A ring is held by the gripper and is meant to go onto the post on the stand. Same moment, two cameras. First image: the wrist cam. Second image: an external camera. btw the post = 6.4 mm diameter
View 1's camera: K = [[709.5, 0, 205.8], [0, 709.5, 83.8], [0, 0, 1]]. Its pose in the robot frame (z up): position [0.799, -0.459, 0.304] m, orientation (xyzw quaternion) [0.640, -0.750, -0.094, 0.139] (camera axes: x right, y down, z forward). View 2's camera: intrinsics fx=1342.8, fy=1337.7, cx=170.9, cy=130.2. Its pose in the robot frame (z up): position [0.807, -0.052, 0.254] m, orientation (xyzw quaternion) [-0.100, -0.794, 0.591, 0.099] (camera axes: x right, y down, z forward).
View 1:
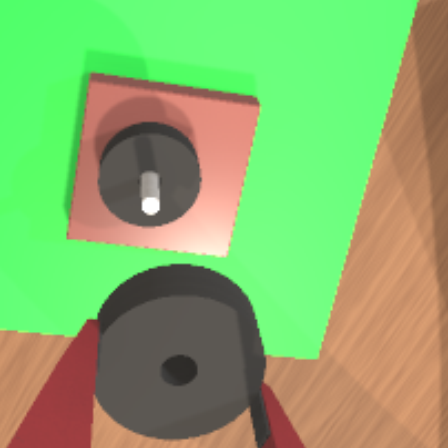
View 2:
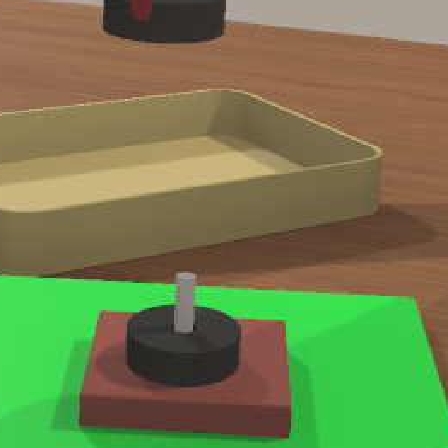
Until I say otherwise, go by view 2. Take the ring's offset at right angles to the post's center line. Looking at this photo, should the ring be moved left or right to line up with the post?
It should be moved right.
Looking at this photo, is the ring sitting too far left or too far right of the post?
It's sitting too far left.
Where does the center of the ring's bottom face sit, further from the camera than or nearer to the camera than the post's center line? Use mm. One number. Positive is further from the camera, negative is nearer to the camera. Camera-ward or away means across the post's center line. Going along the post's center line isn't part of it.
3.3
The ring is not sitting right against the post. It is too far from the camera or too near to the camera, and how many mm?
Too far from the camera, by 3.3 mm.
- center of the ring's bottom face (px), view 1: [176, 334]
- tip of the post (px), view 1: [150, 205]
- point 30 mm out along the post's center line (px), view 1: [152, 252]
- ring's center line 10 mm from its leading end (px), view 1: [178, 363]
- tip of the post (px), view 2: [186, 275]
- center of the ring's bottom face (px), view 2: [163, 30]
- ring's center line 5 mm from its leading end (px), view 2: [163, 14]
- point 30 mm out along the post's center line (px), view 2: [190, 189]
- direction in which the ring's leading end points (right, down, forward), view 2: [-0.04, 0.96, 0.28]
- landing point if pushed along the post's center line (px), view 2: [154, 270]
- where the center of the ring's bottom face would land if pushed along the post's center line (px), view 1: [164, 178]
